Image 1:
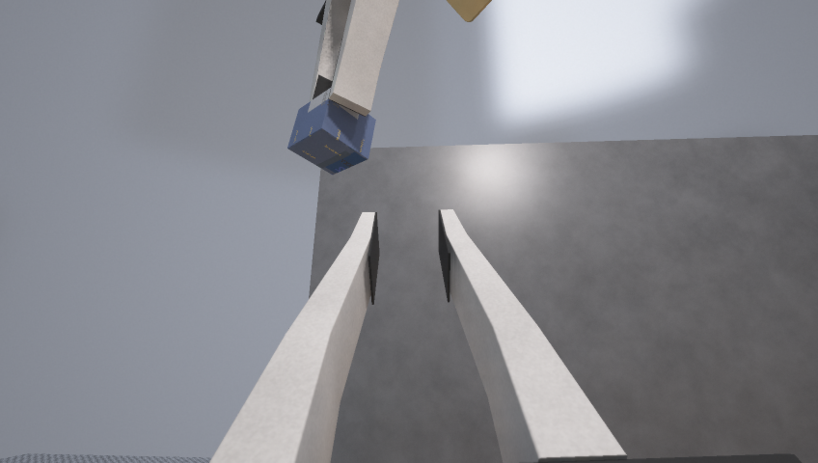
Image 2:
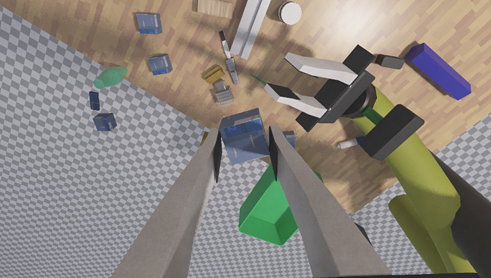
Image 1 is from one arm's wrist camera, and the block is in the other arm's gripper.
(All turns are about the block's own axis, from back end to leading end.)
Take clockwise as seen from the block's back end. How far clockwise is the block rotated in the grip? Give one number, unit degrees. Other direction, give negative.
-15
